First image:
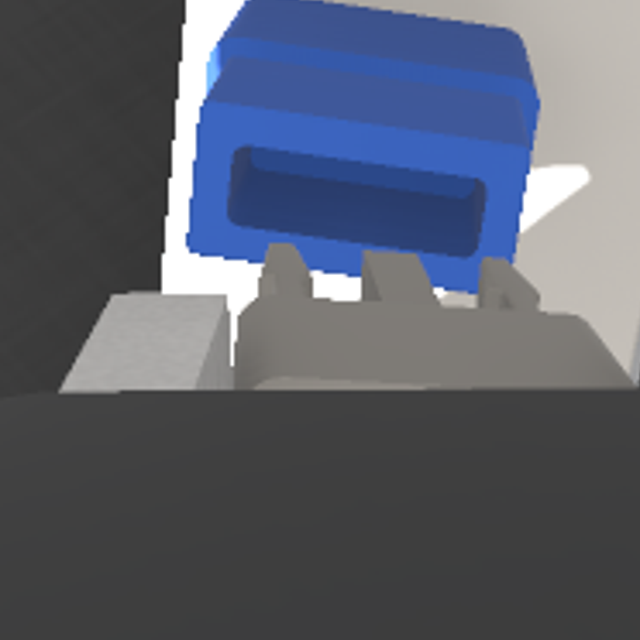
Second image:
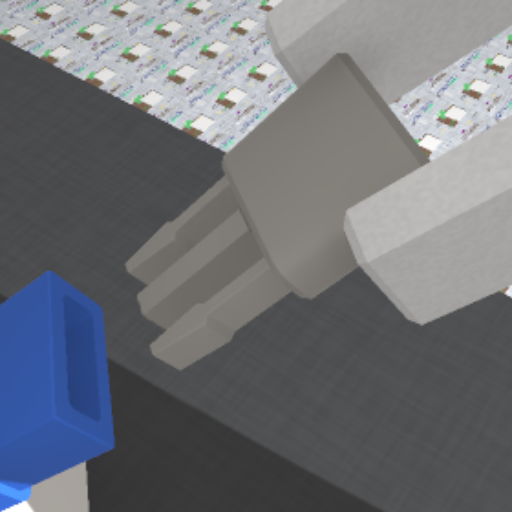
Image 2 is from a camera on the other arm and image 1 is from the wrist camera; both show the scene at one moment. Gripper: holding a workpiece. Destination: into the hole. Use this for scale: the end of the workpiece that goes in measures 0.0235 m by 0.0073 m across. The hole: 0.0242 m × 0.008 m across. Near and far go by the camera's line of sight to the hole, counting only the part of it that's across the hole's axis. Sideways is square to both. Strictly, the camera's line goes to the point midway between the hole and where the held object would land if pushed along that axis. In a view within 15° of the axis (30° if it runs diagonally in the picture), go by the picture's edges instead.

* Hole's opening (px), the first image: [356, 202]
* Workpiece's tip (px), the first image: [385, 290]
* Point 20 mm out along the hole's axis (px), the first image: [345, 266]
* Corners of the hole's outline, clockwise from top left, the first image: [233, 143], [489, 180], [476, 259], [225, 224]
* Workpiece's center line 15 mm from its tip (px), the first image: [404, 340]
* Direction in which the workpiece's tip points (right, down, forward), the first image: [-0.12, -0.33, 0.94]
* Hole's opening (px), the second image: [81, 355]
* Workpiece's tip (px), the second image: [152, 315]
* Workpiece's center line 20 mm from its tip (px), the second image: [251, 235]
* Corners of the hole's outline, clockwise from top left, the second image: [63, 291], [92, 312], [101, 423], [68, 406]
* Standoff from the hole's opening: 12.6 mm
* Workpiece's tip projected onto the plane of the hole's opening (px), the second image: [95, 348]
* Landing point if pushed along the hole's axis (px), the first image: [389, 248]
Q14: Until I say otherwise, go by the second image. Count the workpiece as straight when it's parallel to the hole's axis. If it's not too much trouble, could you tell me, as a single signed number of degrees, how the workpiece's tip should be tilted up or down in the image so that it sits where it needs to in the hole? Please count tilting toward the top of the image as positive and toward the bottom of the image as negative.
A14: +8°
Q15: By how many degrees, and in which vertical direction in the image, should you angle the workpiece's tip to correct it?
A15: 8° up
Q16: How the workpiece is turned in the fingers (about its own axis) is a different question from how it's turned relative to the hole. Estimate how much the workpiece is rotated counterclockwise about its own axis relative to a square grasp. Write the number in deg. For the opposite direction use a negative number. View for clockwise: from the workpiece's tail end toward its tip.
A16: -6
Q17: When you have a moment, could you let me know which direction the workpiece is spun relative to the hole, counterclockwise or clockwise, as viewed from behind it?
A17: Counterclockwise
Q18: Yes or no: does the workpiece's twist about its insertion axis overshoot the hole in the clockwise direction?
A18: No
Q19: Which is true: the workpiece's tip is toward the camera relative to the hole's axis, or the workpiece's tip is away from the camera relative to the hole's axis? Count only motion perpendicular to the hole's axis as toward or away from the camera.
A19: Away
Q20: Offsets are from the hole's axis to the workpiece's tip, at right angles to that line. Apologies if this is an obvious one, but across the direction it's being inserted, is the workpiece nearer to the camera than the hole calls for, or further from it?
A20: further
